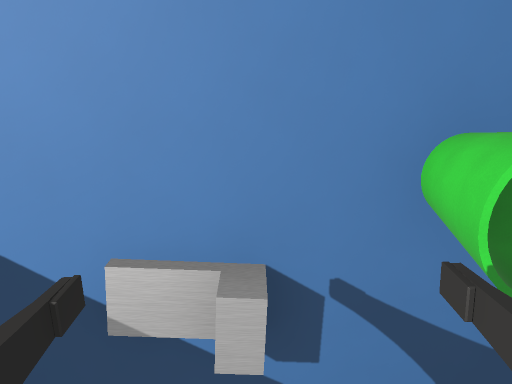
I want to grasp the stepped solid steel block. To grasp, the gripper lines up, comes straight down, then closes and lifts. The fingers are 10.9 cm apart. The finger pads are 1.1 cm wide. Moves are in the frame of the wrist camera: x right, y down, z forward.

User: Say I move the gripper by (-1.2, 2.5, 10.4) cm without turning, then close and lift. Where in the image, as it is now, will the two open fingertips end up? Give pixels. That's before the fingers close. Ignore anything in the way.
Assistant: (138, 292) and (337, 285)

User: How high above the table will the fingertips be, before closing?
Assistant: 2.5 cm

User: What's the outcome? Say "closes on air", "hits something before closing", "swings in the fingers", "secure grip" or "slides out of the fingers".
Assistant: secure grip
